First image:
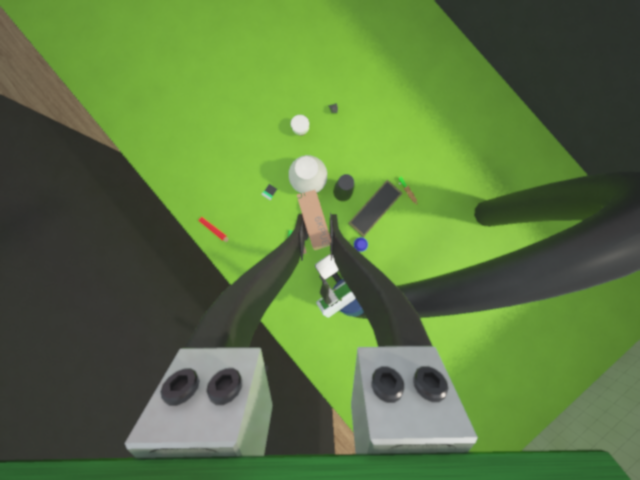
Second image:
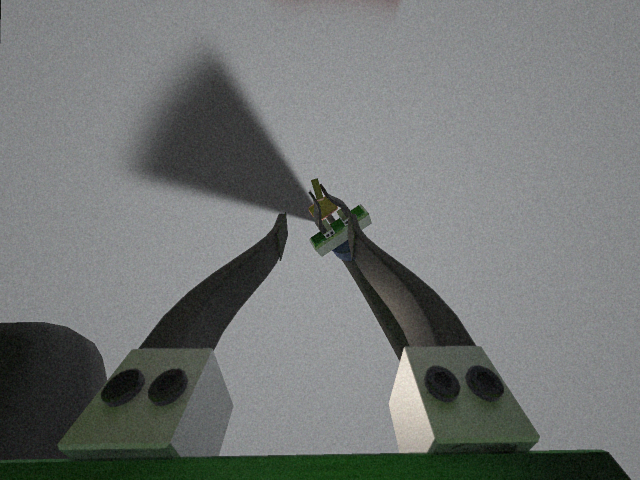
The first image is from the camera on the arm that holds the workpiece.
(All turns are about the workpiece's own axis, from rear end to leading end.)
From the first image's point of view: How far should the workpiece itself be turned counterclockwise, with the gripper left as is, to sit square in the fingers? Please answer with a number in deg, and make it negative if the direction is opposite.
-17

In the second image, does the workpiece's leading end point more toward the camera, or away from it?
Toward

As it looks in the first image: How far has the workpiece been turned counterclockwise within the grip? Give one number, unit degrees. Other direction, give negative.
17

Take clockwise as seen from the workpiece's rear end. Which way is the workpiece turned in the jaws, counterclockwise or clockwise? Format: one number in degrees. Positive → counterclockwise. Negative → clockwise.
17

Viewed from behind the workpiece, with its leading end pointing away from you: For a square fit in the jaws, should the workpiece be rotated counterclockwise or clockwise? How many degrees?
Clockwise, 17°

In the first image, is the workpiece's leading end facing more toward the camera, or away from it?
Away
